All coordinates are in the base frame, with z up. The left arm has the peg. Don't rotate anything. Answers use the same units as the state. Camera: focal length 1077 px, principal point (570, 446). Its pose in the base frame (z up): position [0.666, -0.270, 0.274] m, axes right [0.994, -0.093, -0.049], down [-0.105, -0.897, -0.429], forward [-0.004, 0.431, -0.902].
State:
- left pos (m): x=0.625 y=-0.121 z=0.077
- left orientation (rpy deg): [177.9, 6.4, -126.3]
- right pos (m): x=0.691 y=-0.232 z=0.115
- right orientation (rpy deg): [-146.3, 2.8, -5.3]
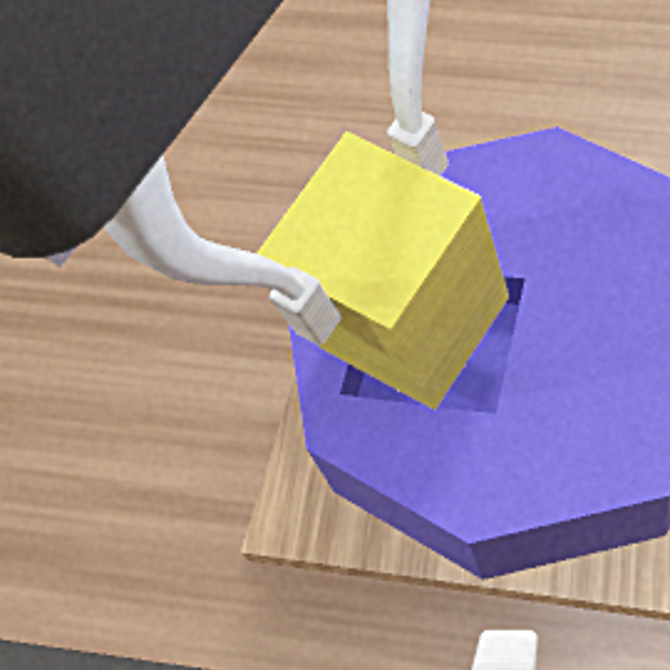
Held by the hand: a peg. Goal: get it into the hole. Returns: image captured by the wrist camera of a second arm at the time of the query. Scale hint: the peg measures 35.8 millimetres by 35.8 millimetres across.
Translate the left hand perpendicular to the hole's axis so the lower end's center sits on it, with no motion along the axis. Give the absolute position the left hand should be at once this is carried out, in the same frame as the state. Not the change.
x=0.629 y=-0.123 z=0.077
